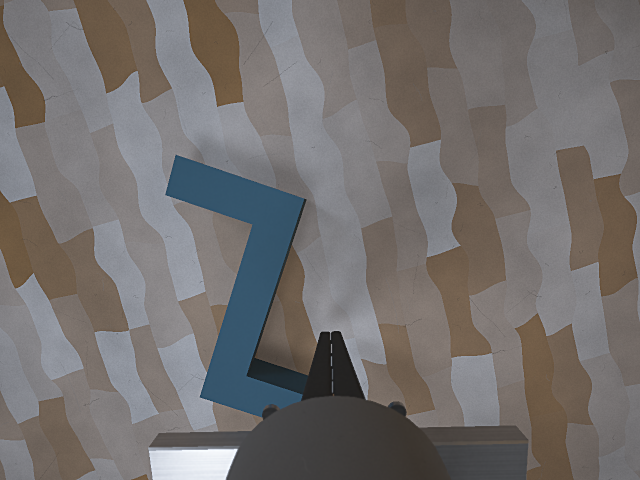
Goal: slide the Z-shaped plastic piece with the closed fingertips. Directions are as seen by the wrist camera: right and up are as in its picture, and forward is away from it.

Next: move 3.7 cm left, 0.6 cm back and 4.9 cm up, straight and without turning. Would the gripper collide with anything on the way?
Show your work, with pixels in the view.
Path of the gripper's tip: (330, 338) to (264, 254)
Height above the table: 1.3 cm to 1.3 cm
After 4.0 cm, a finger hits the Z-shaped plastic piece at (276, 280).
Answer: Yes
